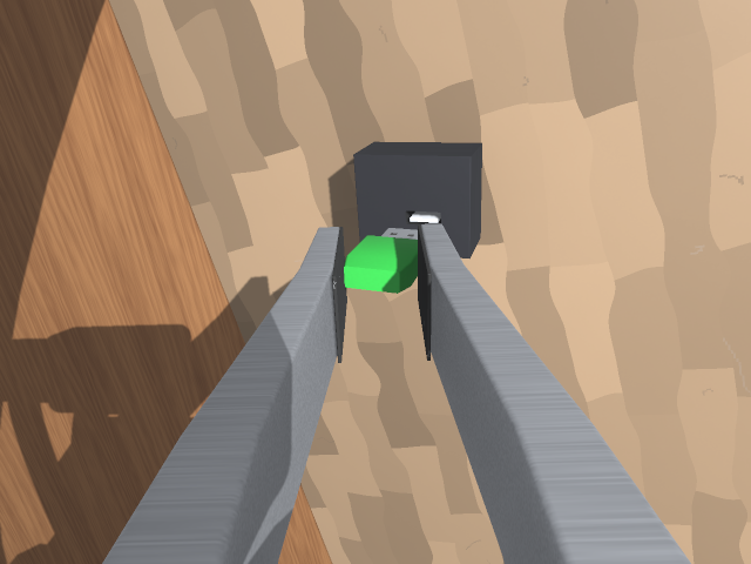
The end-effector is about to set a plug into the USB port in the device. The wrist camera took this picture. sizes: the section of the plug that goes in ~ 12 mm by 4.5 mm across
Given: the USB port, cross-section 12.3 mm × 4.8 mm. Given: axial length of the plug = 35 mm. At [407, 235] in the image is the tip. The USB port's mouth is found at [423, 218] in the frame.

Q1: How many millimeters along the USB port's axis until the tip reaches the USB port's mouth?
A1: 19 mm

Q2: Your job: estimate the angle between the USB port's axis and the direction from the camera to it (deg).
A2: 24°

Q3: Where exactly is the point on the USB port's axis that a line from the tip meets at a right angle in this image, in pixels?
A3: [407, 237]

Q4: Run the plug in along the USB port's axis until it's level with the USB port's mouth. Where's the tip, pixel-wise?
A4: [423, 216]

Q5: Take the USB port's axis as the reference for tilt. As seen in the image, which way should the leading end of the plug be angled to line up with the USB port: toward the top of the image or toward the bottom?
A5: top

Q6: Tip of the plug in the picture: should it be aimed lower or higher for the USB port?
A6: higher

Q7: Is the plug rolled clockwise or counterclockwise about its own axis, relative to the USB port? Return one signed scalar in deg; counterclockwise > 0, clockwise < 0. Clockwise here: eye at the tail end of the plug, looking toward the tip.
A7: -2

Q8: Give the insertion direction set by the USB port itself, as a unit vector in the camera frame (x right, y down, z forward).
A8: [0.33, -0.40, 0.85]

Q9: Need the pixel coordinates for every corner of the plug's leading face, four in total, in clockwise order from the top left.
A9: [388, 227], [426, 230], [426, 244], [388, 241]

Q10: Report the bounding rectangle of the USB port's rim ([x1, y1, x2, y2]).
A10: [405, 210, 441, 226]

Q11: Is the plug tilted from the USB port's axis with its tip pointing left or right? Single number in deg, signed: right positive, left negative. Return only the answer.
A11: -1

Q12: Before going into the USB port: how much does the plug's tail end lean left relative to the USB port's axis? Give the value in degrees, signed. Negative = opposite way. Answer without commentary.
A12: -1

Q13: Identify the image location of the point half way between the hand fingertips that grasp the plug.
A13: [381, 263]

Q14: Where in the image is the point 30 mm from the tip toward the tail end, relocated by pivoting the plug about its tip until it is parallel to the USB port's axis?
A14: [375, 274]

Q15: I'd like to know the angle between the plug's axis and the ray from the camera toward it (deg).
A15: 24°
